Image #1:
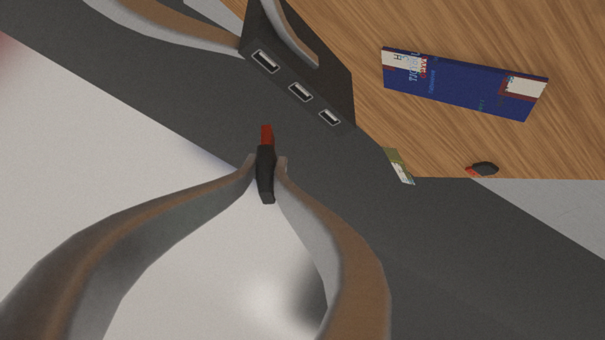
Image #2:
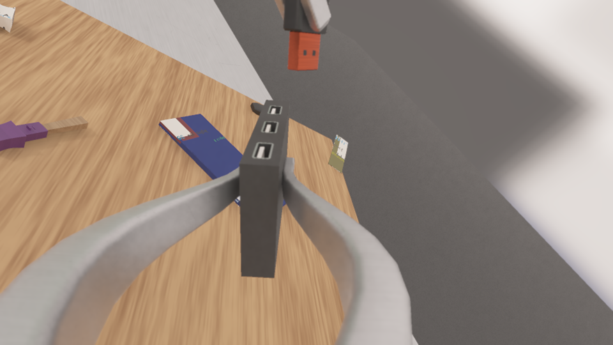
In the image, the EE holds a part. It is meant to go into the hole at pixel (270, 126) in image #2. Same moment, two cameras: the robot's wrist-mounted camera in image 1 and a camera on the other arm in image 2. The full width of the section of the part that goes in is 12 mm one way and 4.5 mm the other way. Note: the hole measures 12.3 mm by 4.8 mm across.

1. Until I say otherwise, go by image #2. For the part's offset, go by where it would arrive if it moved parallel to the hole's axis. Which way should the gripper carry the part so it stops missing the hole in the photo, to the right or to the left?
It should carry it to the left.

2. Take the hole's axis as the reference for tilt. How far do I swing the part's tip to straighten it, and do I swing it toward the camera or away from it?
5°, away from the camera

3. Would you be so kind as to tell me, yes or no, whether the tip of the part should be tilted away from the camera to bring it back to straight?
Yes

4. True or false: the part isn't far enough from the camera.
True
